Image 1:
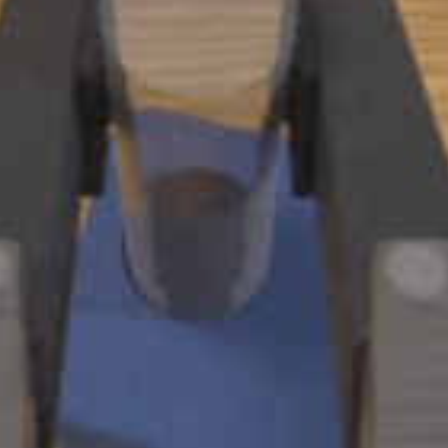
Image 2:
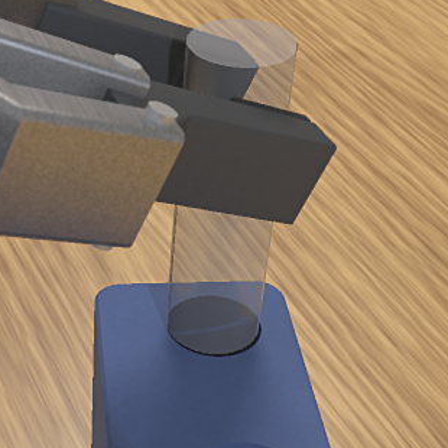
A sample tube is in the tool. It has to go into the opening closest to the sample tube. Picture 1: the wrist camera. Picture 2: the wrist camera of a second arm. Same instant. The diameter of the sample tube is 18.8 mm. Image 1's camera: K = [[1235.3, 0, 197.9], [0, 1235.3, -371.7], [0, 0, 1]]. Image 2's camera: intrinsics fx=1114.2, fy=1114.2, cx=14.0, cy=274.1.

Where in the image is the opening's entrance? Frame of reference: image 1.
(194, 240)
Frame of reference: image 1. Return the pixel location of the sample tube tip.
(198, 245)
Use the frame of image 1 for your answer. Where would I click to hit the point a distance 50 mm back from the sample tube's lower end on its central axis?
(198, 67)
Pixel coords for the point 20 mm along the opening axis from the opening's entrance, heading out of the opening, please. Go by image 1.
(194, 179)
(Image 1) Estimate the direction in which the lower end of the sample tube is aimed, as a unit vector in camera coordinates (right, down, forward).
[0.00, 0.71, 0.70]
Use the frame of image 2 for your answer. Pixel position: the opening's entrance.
(213, 325)
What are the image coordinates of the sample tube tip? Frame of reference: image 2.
(211, 326)
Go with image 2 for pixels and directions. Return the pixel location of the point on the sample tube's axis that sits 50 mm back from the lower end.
(234, 112)
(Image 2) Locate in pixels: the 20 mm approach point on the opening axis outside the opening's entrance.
(222, 246)
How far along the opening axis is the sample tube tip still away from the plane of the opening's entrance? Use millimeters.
0.2 mm
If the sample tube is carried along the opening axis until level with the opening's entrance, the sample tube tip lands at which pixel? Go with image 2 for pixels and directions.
(211, 327)
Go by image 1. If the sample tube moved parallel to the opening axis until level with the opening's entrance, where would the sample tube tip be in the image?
(198, 246)
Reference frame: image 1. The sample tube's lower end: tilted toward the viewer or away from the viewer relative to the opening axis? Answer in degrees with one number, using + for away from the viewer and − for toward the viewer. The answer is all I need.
0.0
